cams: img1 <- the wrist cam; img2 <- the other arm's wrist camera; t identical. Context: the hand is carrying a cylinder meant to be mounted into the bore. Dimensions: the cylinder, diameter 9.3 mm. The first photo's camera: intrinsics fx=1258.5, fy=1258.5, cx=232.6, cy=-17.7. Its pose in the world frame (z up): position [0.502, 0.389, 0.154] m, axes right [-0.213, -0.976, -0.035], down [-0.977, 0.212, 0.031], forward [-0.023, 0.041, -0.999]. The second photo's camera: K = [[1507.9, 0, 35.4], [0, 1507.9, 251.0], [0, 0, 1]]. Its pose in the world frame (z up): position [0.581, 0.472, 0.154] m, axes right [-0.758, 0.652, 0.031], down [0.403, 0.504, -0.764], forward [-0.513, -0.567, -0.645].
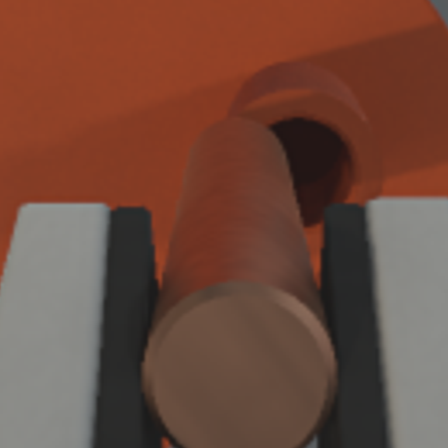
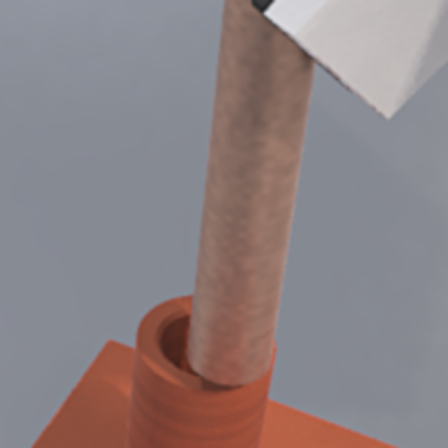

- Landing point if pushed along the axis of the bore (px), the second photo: [226, 376]
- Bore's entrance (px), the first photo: [298, 174]
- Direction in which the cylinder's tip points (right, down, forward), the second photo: [-0.01, 0.78, 0.62]
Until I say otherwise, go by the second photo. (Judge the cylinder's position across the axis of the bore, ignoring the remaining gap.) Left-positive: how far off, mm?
-2.8 mm
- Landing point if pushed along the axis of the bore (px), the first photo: [237, 162]
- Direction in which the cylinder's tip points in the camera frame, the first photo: [0.00, -0.03, 1.00]
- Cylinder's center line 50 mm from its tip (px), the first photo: [239, 334]
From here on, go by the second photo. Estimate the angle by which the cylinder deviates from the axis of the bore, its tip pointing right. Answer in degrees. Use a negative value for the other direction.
1
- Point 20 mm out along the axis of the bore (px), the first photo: [302, 220]
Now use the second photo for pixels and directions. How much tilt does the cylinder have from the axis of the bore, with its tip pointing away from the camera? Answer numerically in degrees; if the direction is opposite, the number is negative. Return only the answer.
-2
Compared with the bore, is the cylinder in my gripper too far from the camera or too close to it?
It's too close to the camera.
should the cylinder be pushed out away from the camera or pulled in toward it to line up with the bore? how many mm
pushed out away from the camera, 5.1 mm
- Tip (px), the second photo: [228, 359]
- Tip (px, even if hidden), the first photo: [236, 166]
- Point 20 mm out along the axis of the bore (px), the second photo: [225, 205]
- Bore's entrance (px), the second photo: [206, 341]
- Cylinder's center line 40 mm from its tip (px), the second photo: [268, 48]
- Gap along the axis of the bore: 2.5 mm
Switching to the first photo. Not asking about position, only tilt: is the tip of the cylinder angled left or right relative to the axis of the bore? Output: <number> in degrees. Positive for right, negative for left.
-2
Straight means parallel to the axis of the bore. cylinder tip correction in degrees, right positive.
2
